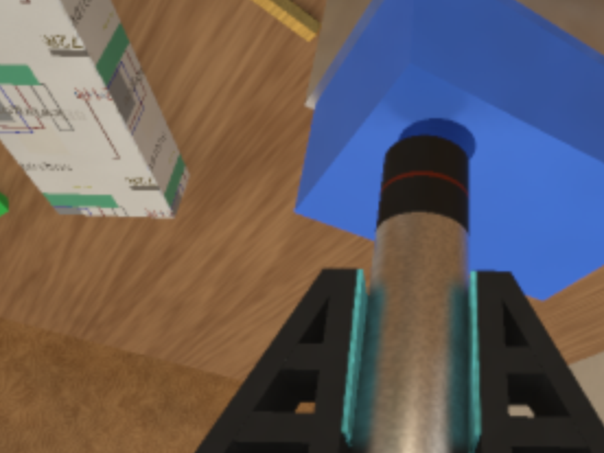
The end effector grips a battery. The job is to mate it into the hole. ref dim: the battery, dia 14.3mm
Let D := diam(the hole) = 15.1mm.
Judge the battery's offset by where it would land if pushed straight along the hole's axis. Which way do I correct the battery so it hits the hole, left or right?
right

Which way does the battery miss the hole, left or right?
left

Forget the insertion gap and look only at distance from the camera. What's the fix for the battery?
Move it away from the camera.

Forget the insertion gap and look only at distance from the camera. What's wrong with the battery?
Too close to the camera.

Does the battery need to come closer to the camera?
No.
